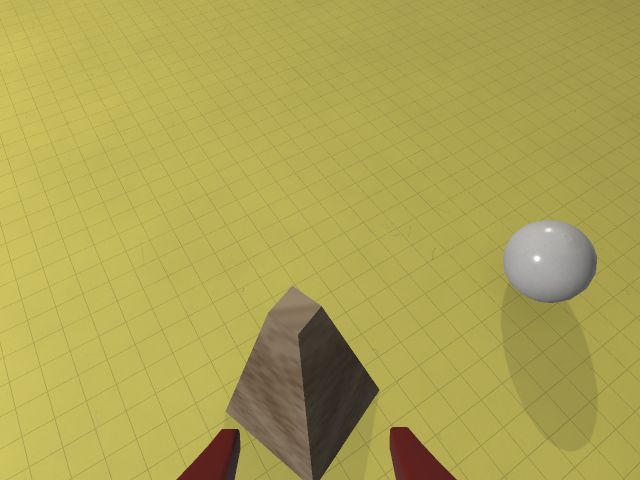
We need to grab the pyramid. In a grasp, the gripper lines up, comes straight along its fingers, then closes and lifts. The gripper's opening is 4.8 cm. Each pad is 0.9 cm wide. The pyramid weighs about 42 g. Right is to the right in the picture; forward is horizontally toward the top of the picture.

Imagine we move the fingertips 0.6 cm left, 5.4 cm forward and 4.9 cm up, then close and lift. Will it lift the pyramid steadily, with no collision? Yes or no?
No
